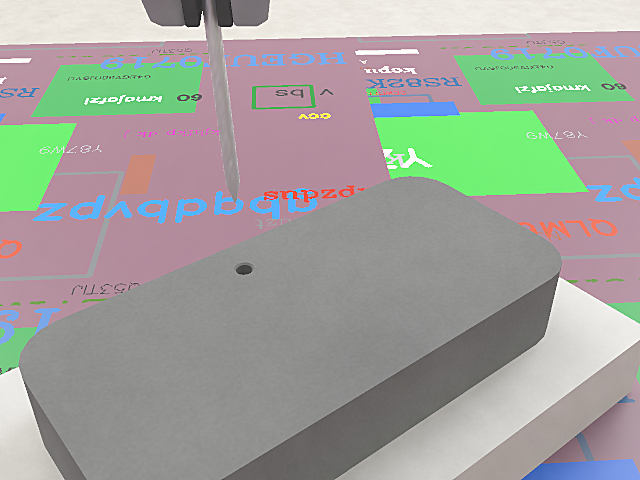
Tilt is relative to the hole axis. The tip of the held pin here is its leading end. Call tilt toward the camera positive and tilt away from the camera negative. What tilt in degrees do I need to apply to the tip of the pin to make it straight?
-10°
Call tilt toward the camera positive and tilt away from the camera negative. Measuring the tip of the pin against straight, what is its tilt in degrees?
+10°
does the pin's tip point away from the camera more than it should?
no
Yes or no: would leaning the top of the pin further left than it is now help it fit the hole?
no
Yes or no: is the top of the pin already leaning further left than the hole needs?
yes
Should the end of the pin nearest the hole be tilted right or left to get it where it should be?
left
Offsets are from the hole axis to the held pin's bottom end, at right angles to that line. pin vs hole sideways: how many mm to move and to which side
0.8 mm, right
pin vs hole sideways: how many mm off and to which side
0.8 mm, left
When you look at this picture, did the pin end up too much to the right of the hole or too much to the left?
left
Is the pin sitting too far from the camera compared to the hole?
No
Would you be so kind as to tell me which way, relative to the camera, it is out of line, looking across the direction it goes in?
Toward the camera
